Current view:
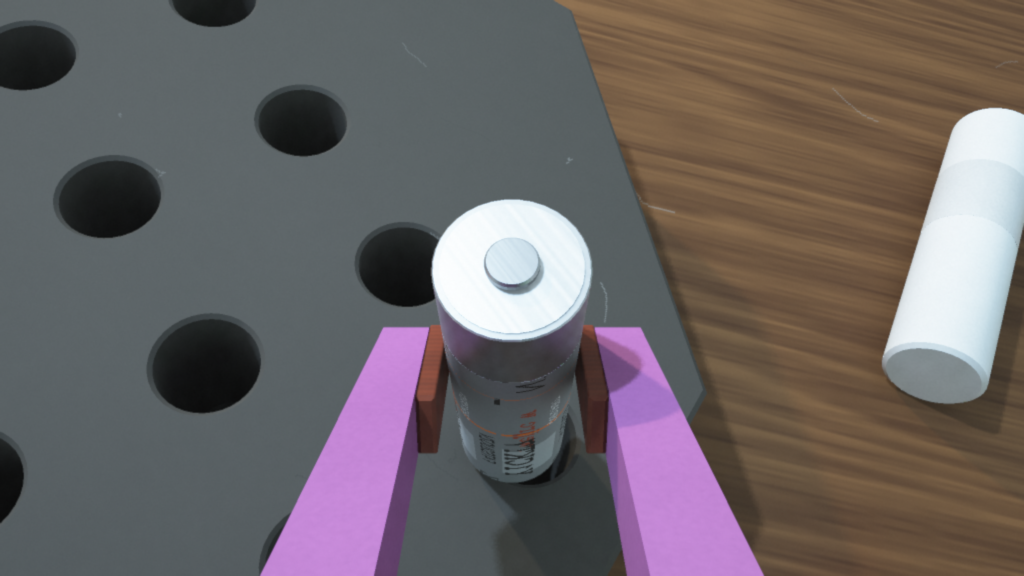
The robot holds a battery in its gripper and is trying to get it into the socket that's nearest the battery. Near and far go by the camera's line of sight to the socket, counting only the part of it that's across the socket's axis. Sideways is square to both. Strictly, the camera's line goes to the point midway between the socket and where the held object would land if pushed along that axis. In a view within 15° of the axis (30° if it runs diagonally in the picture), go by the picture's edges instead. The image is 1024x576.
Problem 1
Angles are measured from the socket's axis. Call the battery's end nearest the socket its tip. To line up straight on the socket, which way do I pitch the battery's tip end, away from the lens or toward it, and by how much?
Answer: Toward the lens, 7°
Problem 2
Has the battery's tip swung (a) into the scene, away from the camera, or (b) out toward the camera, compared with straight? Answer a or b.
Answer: a
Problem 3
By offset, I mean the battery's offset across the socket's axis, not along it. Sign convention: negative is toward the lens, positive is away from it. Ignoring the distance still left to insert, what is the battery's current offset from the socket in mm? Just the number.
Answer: -3
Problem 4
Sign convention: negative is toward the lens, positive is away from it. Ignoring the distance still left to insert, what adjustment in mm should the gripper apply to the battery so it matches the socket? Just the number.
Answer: 3
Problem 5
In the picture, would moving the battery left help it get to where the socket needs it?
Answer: No
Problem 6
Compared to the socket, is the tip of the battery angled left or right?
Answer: Right.
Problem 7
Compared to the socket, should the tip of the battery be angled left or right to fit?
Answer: Left.
